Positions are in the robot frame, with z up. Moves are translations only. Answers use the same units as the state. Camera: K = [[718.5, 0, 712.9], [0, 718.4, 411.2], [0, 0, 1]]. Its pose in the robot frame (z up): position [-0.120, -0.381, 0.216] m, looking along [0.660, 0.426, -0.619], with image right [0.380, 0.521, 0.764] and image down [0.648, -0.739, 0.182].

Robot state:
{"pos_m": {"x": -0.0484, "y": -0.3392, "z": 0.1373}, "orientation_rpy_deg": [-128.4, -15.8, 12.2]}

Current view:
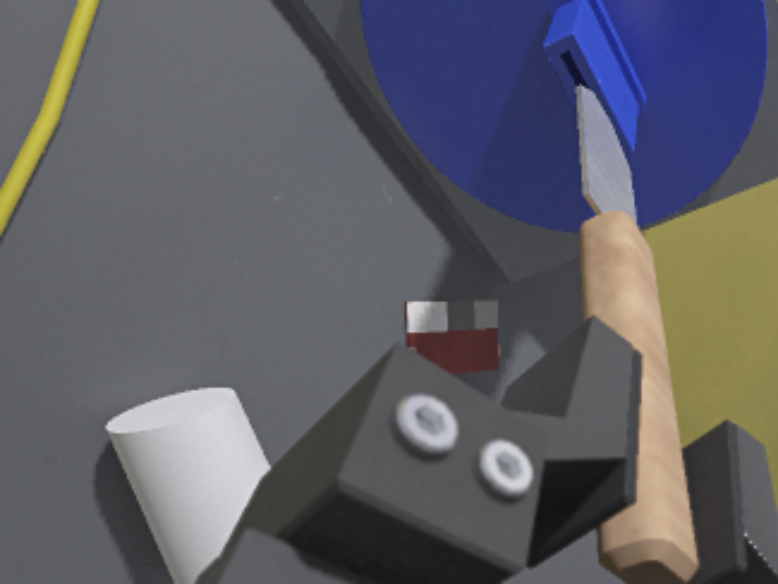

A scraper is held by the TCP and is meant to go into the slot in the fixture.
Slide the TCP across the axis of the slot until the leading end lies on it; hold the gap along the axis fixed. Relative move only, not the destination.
{"x": -0.0009, "y": -0.0018, "z": -0.0024}
